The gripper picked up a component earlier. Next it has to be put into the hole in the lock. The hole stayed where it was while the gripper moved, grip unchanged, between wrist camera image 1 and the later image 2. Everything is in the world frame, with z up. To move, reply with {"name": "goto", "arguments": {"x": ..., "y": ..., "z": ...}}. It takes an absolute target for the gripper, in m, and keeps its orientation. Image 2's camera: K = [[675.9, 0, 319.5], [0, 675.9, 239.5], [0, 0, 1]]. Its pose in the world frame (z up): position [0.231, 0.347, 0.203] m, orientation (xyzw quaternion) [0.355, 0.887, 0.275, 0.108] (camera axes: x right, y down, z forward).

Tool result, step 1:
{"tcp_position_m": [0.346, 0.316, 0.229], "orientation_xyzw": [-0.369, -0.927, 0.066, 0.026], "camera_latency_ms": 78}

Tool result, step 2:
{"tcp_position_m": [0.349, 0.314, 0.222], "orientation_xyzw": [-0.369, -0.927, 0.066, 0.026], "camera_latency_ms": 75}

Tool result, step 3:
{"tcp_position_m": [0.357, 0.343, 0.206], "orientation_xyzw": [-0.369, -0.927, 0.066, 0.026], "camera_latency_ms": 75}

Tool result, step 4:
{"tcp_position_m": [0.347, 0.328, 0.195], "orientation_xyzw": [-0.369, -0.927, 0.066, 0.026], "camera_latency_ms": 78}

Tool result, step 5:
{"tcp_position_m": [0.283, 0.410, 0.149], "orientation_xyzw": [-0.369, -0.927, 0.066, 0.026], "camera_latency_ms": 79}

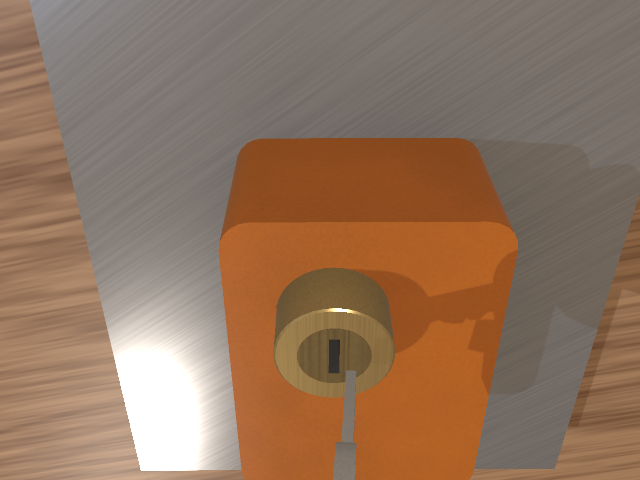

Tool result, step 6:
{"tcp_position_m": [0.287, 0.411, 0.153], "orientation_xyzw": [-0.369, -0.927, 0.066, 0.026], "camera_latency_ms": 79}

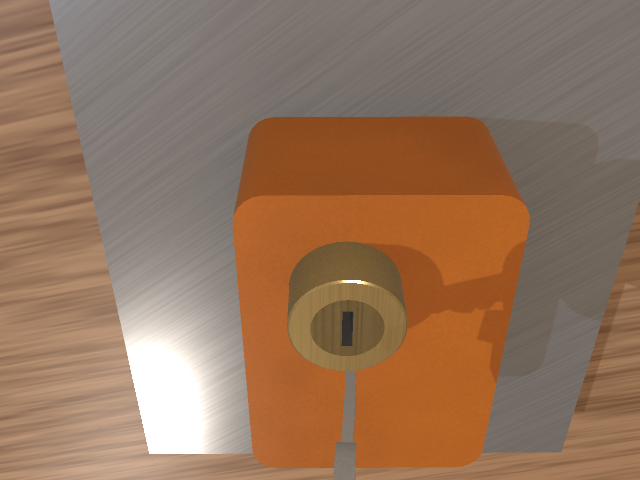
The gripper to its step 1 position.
{"name": "goto", "arguments": {"x": 0.346, "y": 0.316, "z": 0.229}}
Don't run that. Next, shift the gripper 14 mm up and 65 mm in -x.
{"name": "goto", "arguments": {"x": 0.222, "y": 0.411, "z": 0.167}}
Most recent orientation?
[-0.369, -0.927, 0.066, 0.026]
